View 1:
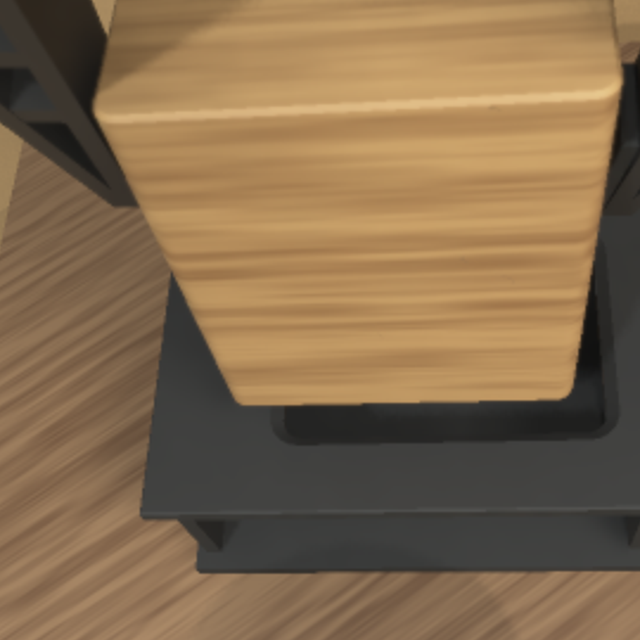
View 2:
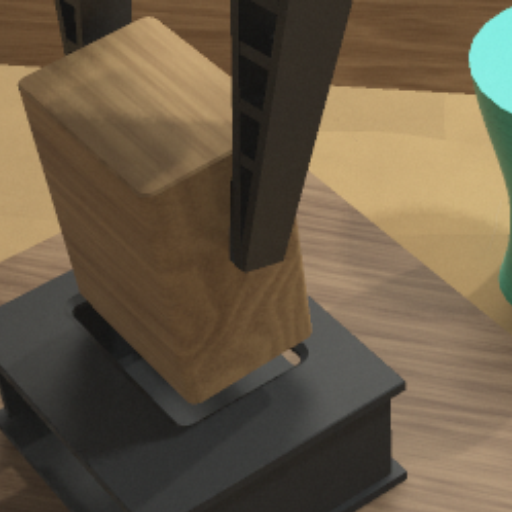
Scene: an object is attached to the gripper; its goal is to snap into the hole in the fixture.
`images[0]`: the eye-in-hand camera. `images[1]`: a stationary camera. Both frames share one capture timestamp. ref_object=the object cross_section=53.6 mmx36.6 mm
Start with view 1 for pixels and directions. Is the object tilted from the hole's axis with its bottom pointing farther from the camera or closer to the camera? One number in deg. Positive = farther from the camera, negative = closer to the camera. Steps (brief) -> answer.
If it were straight, the object would be seen about 31° from end-on
It's seen about 33° from end-on
Its top leans 33 - 31 = 2° farther from the camera, so its bottom points closer to the camera
Final answer: -2
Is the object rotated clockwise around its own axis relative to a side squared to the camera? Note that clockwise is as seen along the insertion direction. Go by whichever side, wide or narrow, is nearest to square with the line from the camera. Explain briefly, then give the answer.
Across its bottom, its midline runs from (245, 310) to (563, 301)
Square to the camera, that would run from (244, 328) to (560, 283)
So it's rolled about 8° clockwise
Final answer: yes
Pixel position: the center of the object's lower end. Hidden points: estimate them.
(401, 305)
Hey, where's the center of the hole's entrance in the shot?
(441, 332)
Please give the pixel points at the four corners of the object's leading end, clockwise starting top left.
(254, 225), (557, 213), (569, 397), (235, 404)
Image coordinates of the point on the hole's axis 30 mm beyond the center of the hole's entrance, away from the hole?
(431, 234)
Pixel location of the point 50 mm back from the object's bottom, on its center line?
(369, 78)
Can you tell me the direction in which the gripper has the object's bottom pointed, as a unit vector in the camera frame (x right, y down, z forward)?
[0.10, 0.46, 0.88]
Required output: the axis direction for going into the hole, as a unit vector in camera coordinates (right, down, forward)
[0.11, 0.42, 0.90]
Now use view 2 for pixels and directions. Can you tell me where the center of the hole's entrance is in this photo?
(183, 329)
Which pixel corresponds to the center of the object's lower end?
(193, 311)
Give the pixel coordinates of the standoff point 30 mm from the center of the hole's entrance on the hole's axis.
(168, 239)
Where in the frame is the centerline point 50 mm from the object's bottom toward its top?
(158, 151)
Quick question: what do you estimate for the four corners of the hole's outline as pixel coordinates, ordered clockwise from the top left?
(66, 305), (185, 244), (305, 354), (182, 425)
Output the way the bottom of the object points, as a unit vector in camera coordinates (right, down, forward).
[0.08, 0.62, 0.78]
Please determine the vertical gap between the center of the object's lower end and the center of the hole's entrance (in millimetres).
10.4 mm
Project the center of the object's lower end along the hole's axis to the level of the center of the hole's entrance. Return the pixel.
(198, 341)
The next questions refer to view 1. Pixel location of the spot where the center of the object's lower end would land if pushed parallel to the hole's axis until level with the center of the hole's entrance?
(406, 336)
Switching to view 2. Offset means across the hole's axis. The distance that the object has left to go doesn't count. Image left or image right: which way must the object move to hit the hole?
Image left
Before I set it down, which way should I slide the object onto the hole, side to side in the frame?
Left
